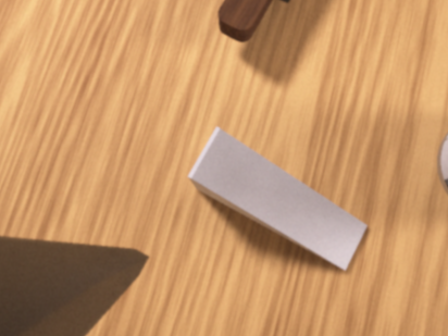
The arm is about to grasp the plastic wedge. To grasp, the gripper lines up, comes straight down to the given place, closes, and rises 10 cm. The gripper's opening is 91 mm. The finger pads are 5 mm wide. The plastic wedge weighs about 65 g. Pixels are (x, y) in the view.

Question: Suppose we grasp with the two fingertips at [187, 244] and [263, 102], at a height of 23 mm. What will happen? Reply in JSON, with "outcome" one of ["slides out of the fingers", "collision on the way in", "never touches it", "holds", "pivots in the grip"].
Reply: {"outcome": "holds"}
